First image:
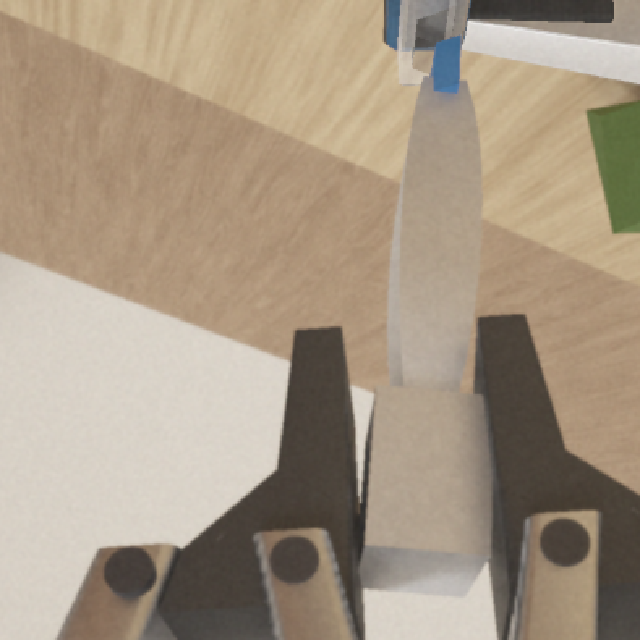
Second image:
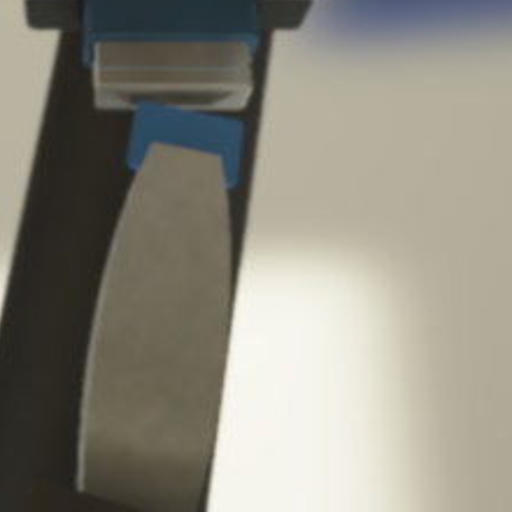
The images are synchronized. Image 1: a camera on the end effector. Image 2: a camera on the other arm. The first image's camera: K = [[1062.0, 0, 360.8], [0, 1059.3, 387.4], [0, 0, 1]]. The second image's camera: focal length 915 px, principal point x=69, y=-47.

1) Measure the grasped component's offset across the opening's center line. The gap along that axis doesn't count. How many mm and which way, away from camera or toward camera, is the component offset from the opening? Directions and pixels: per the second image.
1 mm toward the camera.
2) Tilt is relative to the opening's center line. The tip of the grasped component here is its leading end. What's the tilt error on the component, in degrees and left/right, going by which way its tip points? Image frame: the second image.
11° right
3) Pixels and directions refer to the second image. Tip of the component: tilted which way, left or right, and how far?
11° to the right
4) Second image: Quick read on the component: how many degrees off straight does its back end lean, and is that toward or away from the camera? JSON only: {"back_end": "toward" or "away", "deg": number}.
{"back_end": "away", "deg": 4}
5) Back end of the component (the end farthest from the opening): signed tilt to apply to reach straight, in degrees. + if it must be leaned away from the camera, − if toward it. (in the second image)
-4°
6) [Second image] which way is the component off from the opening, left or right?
right
